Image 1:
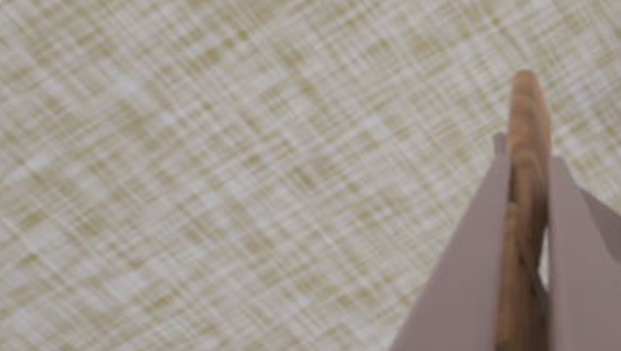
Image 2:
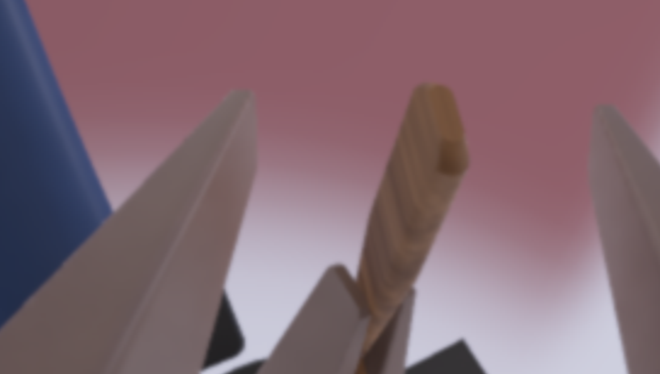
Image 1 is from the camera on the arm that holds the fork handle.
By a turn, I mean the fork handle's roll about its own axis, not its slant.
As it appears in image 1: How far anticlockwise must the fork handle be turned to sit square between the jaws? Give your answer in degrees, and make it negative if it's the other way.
-18
